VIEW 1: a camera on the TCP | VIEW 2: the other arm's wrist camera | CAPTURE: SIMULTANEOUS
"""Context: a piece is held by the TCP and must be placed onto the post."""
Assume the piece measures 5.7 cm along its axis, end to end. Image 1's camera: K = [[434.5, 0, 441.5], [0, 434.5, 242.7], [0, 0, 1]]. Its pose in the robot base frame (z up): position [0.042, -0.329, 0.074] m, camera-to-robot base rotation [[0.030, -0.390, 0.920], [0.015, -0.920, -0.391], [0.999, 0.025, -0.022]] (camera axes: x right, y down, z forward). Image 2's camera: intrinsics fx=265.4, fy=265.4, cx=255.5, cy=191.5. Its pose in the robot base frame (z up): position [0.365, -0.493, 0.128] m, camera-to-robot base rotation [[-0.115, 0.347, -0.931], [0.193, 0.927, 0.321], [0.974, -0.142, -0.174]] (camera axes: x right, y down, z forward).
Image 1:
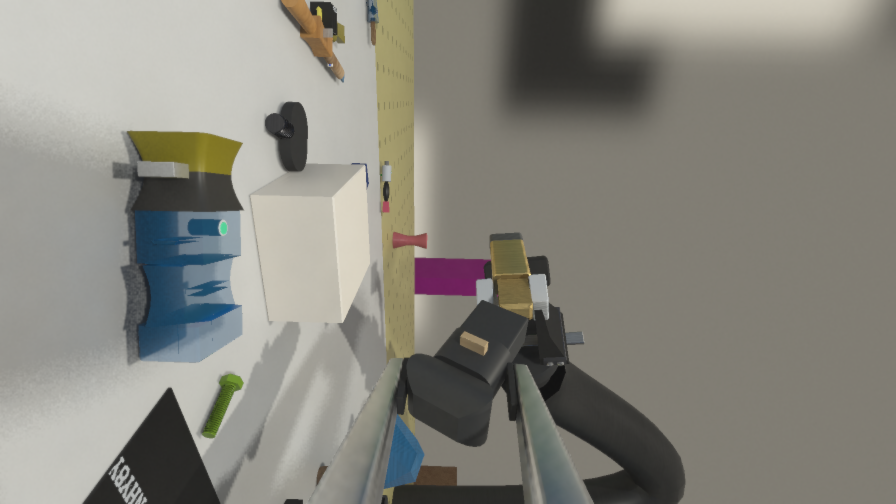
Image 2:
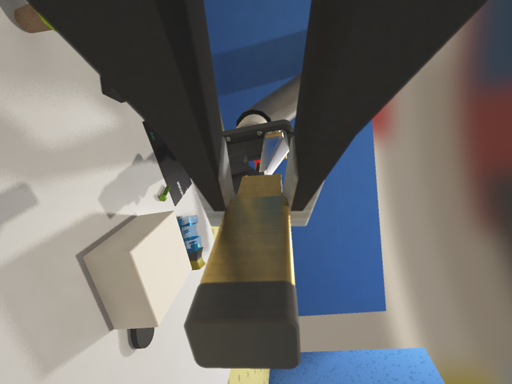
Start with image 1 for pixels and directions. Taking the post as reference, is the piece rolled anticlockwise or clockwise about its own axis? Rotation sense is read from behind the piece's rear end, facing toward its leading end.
clockwise
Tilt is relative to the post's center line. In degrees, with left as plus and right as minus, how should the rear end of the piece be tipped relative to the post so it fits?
-28°
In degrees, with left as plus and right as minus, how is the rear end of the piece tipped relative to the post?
+28°
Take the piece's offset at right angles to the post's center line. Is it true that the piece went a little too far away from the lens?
No
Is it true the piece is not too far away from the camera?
Yes
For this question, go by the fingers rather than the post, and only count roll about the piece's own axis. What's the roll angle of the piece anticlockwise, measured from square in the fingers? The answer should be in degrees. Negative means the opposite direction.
-1
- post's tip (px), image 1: (516, 313)
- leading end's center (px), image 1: (502, 320)
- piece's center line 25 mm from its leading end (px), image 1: (477, 357)
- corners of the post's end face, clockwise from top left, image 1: (500, 307), (532, 306), (532, 320), (500, 321)
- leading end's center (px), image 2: (254, 196)
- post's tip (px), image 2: (262, 183)
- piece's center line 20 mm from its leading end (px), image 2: (243, 185)
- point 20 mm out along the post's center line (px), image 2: (264, 168)
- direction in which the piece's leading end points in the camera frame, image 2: [0.41, 0.37, -0.83]
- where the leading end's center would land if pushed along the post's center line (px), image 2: (249, 227)
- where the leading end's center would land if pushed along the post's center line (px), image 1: (498, 276)
